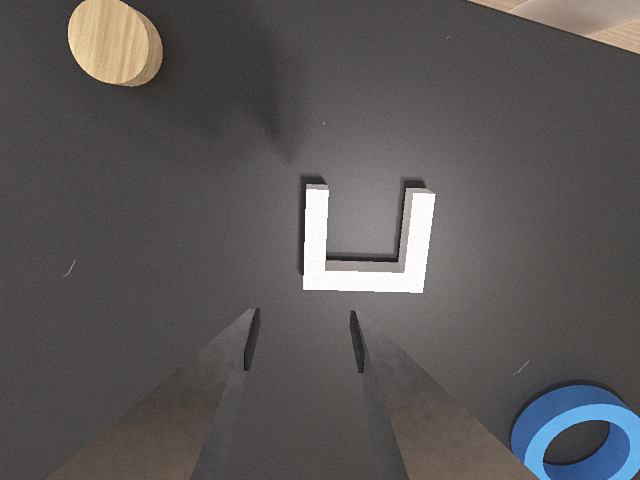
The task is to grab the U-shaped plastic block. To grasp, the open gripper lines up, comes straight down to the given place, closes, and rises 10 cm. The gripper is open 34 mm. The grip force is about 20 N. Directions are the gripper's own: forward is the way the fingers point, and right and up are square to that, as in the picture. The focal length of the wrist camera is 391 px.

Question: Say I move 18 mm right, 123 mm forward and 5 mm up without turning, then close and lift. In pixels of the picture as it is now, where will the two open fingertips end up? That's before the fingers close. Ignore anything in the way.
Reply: (309, 222) and (359, 223)

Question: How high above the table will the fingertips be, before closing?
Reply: 32 mm

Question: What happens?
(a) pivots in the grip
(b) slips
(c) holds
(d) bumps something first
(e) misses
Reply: e
